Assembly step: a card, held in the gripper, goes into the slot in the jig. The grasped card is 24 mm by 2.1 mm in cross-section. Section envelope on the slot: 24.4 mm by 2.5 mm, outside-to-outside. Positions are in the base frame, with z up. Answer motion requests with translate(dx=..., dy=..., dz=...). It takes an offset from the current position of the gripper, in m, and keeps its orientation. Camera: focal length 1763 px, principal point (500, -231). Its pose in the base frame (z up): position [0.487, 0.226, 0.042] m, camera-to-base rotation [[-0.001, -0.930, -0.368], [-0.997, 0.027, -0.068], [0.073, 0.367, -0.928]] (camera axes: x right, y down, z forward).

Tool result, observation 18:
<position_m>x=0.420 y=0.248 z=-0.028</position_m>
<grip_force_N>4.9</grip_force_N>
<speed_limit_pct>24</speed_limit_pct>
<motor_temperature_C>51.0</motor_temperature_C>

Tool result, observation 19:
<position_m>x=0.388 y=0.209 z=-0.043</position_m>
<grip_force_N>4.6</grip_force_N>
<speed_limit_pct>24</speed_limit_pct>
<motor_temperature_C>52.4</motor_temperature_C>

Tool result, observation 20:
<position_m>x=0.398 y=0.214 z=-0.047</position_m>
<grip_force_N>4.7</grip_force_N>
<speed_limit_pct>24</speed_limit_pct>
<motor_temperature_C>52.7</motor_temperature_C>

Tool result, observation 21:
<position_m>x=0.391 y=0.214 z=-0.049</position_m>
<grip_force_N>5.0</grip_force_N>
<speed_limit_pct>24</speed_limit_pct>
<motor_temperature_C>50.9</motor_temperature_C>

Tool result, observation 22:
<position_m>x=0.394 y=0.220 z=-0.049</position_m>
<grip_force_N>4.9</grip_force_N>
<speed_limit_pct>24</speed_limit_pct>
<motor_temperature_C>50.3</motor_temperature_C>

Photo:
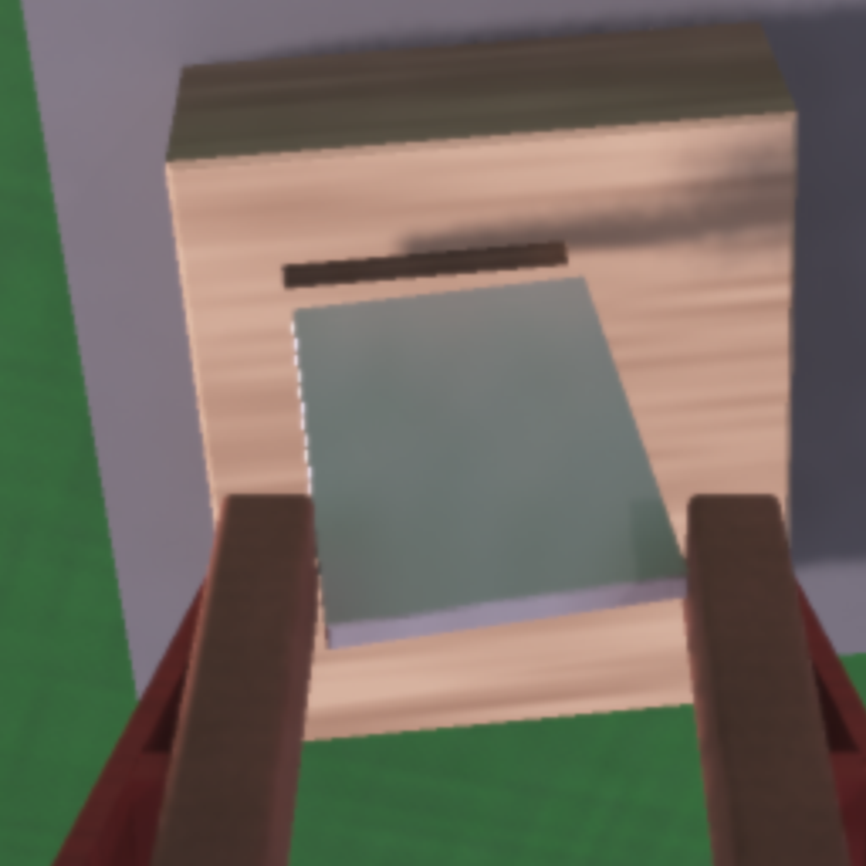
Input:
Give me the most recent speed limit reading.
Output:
24%
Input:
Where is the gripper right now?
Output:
x=0.394 y=0.220 z=-0.049
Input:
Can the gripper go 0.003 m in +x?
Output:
translate(dx=0.003, dy=0.000, dz=0.000)
